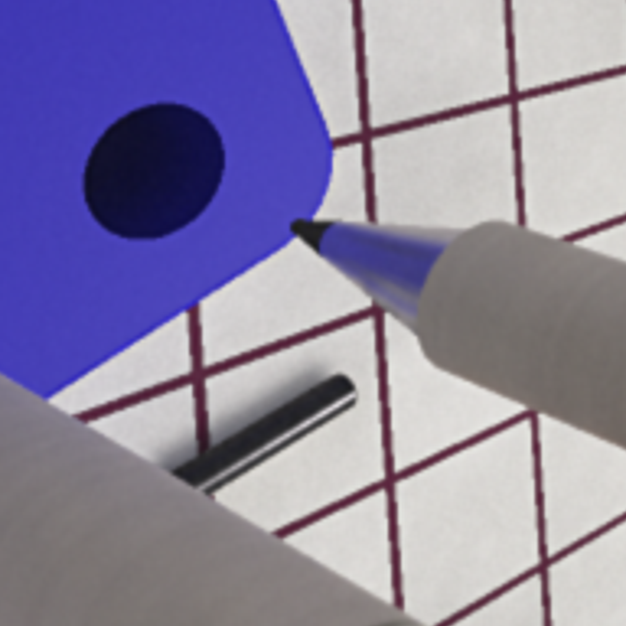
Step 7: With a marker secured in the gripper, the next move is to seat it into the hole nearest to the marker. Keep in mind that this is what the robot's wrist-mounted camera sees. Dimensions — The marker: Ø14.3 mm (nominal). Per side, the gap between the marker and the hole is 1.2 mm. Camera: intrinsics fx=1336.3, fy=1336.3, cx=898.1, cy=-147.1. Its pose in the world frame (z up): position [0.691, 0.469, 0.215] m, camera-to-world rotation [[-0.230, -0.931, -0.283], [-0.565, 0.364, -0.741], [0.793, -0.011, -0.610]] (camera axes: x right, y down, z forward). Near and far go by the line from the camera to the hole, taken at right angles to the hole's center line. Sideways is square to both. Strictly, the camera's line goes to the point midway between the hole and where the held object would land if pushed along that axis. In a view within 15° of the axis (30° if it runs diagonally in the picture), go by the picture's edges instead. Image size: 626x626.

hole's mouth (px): x=156, y=171
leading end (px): x=295, y=225
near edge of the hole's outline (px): x=91, y=151
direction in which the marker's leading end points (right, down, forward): [-0.85, -0.09, 0.52]
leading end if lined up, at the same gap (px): x=307, y=215
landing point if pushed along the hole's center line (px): x=145, y=179

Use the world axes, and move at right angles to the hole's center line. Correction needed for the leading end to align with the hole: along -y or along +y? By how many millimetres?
1.5 mm -y

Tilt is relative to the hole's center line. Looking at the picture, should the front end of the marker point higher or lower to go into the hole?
lower

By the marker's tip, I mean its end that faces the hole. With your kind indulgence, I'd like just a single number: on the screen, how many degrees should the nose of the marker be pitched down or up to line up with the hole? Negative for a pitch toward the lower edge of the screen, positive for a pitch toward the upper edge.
-2°

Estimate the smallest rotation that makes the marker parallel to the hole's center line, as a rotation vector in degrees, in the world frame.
[-4, 8, 0]

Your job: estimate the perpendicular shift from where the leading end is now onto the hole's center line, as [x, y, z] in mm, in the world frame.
[0.3, -1.5, 0.0]

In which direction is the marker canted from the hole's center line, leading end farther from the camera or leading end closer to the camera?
closer

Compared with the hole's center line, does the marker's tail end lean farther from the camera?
yes

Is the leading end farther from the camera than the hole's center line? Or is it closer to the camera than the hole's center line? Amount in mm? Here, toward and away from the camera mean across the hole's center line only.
0.8 mm closer
